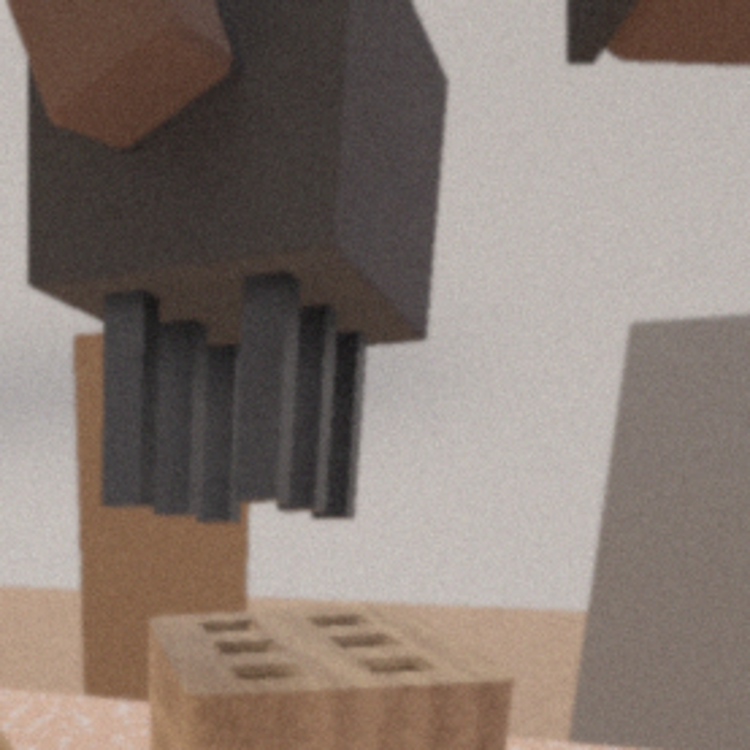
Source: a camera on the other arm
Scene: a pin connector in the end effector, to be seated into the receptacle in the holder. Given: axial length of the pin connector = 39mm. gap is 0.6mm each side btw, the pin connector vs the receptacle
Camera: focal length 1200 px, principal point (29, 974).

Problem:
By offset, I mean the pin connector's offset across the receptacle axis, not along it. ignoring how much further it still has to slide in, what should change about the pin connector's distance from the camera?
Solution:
make it farther
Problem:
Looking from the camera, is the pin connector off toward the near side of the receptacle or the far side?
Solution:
Near side
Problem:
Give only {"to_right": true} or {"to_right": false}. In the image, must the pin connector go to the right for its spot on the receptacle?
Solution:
{"to_right": true}
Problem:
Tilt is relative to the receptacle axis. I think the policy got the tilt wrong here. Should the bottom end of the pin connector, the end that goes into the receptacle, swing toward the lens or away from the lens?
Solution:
away
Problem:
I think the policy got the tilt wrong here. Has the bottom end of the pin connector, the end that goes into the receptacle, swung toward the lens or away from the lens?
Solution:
toward
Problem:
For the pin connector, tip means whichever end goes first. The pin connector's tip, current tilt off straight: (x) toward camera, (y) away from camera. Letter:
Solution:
x
